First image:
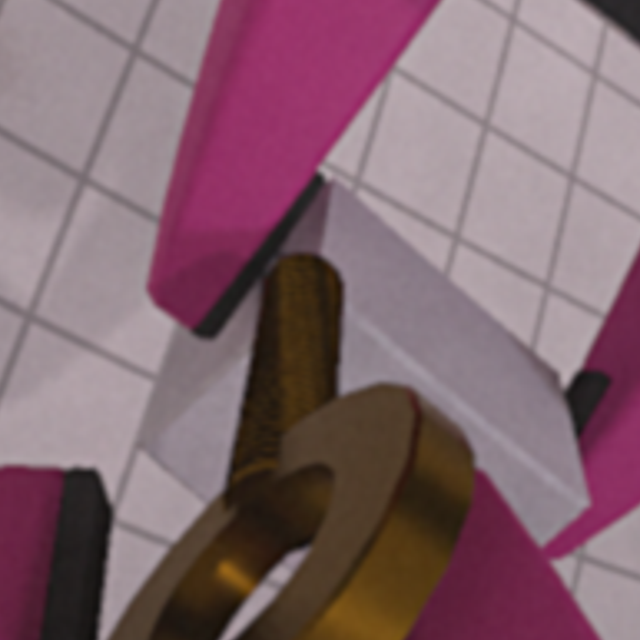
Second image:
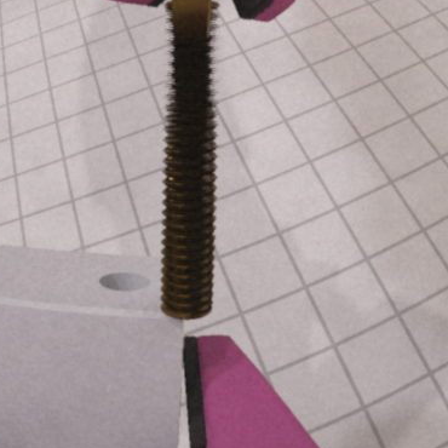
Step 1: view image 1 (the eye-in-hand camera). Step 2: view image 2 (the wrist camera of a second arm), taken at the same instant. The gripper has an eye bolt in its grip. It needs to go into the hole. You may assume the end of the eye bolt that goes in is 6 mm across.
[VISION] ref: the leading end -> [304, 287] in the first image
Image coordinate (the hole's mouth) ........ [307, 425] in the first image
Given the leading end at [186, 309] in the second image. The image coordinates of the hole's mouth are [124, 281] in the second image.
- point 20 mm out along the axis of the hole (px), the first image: [287, 560]
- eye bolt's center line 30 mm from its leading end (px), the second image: [191, 41]
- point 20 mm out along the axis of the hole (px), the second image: [127, 127]
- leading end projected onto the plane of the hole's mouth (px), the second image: [186, 311]
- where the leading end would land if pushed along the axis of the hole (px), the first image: [304, 286]

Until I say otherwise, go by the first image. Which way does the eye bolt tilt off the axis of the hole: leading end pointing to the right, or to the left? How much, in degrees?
left, 1 deg

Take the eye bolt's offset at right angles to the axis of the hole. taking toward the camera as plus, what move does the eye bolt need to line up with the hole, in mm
-11.5 mm

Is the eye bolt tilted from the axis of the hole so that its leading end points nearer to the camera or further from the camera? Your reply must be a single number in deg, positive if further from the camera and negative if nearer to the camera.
1
